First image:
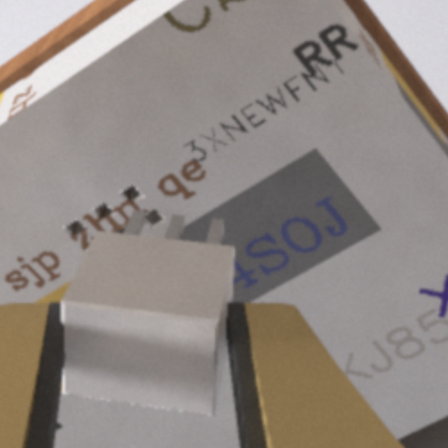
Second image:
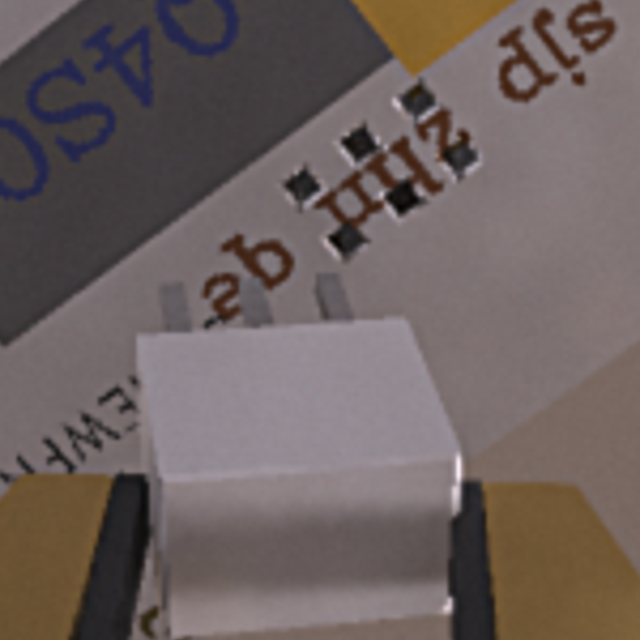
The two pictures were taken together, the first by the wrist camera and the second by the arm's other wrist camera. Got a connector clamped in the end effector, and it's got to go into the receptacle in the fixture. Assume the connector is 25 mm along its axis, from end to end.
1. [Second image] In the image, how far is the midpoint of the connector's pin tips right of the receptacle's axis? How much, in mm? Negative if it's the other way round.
-9.5
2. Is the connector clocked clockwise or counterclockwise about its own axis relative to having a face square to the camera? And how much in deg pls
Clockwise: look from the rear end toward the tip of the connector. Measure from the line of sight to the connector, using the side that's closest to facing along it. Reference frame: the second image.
Clockwise, 13°
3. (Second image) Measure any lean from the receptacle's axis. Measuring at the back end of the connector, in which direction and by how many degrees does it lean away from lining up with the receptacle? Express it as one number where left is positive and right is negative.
-8°
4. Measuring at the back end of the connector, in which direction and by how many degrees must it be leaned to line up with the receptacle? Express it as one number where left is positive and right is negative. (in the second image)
+8°
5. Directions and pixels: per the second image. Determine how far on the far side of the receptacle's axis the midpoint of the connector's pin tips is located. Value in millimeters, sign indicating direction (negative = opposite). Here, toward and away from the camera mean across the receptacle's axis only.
6.4
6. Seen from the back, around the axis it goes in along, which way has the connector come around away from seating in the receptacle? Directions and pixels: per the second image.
Clockwise
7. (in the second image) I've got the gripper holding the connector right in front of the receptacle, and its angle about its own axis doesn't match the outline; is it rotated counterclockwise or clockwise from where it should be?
It's rotated 38° clockwise from where it should be.
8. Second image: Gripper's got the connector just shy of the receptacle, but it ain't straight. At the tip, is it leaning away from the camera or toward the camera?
Toward
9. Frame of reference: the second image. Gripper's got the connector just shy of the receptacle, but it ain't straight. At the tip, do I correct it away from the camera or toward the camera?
Away
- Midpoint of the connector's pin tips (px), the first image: (178, 238)
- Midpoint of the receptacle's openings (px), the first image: (114, 224)
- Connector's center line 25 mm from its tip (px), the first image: (138, 358)
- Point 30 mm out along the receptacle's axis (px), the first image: (93, 389)
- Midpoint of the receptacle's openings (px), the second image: (381, 172)
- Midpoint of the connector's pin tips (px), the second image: (249, 322)
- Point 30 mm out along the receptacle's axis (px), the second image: (408, 325)
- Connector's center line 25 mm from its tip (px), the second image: (310, 548)
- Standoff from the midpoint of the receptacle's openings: 11.5 mm
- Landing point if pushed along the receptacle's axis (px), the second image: (252, 264)
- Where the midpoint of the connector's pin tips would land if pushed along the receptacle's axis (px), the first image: (179, 185)
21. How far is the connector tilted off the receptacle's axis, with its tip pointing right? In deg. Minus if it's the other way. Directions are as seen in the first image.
9
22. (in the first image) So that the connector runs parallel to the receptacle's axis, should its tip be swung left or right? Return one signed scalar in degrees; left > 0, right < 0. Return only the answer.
9
